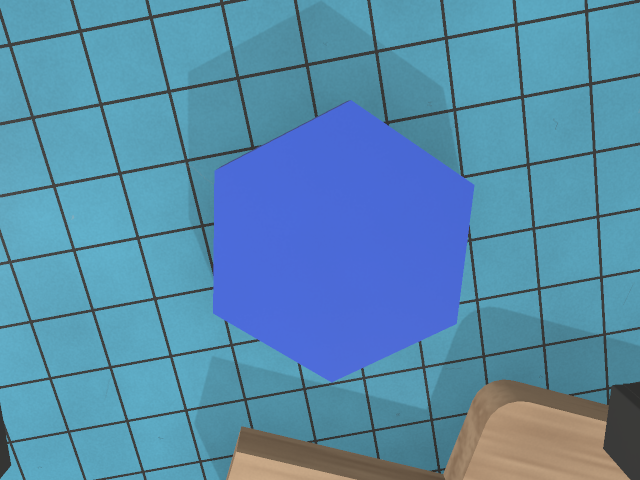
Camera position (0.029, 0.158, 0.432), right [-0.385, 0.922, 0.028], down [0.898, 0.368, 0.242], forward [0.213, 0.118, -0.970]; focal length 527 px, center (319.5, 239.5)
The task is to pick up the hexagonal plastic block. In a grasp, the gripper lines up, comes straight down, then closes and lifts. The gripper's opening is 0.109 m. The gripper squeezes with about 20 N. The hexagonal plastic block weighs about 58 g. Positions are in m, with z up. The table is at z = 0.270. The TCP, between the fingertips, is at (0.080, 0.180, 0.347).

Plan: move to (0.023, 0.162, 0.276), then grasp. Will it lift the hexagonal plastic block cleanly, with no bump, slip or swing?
No
